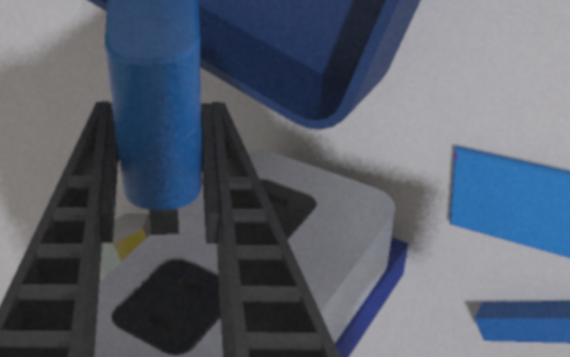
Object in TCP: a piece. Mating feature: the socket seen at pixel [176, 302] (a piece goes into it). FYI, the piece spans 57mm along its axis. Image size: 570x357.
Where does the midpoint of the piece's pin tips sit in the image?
(165, 210)
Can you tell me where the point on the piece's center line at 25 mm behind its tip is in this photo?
(160, 135)
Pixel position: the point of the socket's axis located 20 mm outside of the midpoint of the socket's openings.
(173, 233)
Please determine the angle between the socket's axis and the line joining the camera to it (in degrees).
45
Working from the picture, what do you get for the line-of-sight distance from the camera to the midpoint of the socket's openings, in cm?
18.3 cm
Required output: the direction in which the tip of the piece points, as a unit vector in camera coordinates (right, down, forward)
[0.05, 0.70, 0.71]
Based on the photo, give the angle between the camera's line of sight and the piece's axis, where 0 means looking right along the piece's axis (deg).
38
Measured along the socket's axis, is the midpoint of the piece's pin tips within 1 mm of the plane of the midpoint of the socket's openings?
No
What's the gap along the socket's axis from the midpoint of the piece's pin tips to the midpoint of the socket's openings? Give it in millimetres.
14.1 mm
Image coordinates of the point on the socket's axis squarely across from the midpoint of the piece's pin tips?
(174, 254)
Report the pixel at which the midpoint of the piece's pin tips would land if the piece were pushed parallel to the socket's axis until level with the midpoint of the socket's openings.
(167, 256)
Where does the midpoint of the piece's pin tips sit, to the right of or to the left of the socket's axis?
Left
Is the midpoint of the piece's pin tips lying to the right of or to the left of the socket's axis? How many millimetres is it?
1.5 mm left
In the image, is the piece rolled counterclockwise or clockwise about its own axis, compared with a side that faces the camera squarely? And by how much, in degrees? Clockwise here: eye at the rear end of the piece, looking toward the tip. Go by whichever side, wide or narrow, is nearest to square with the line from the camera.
3 deg clockwise
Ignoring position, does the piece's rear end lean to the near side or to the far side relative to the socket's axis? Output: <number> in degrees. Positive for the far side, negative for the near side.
-14
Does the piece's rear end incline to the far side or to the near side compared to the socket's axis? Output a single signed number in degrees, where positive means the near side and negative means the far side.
+14
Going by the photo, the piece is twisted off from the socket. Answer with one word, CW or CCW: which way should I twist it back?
CW
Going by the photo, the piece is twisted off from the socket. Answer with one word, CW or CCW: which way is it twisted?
CCW
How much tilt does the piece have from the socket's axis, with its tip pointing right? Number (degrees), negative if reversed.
+1
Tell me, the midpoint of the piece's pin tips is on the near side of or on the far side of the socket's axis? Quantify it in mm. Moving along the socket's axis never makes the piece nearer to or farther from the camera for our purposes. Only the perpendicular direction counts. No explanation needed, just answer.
15.1 mm to the far side
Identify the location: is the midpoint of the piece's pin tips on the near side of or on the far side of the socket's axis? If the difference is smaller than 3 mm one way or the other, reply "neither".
Far side
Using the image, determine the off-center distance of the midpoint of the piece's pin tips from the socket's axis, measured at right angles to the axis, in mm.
15.2
